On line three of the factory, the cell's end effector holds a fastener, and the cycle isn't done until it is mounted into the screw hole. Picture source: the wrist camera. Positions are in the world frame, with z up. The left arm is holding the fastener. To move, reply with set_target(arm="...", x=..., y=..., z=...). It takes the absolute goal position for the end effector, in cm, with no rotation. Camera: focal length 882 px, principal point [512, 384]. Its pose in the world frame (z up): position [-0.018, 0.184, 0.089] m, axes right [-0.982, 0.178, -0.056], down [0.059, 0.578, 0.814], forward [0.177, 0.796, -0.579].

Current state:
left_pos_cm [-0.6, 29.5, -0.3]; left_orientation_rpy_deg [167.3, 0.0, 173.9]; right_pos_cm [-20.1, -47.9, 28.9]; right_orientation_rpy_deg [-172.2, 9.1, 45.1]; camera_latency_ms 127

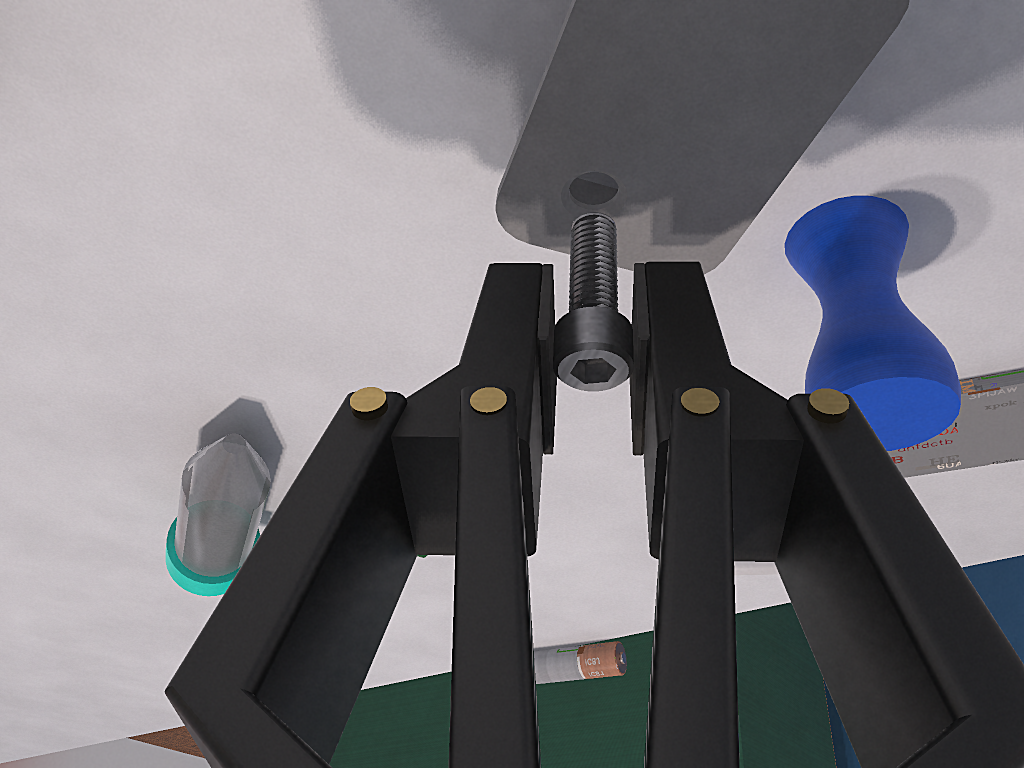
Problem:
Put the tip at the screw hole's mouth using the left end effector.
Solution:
set_target(arm="left", x=-0.6, y=29.5, z=-1.1)
